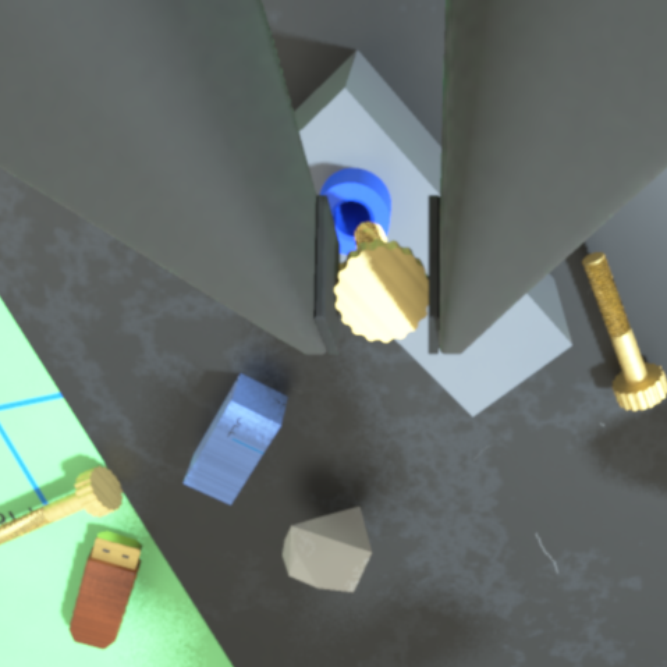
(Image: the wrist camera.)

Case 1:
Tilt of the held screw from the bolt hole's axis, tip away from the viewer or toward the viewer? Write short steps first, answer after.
If it were straight, the held screw would be seen about 22° from end-on
It's seen about 11° from end-on
Its back end leans 22 - 11 = 11° toward the viewer, so its tip points away from the viewer
So: away
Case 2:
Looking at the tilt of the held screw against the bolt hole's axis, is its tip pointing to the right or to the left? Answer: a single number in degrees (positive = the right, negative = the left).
-4
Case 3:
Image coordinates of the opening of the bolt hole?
[352, 220]
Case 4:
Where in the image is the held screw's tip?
[369, 236]
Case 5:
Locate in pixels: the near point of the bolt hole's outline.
[355, 202]
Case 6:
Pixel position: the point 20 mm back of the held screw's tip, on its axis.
[374, 259]
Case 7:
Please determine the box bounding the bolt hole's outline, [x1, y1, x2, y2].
[333, 202, 370, 237]
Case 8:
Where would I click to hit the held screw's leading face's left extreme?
[354, 233]
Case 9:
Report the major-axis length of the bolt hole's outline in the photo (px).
38
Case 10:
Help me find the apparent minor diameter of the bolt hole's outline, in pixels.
35
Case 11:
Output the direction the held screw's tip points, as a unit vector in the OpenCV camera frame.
[-0.11, -0.41, 0.90]
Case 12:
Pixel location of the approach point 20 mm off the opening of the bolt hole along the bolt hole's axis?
[344, 259]
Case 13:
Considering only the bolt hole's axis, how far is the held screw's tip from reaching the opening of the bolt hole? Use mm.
9.4 mm
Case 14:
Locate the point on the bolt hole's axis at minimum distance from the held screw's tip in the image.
[348, 237]
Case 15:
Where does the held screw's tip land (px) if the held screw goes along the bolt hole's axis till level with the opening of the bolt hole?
[371, 219]
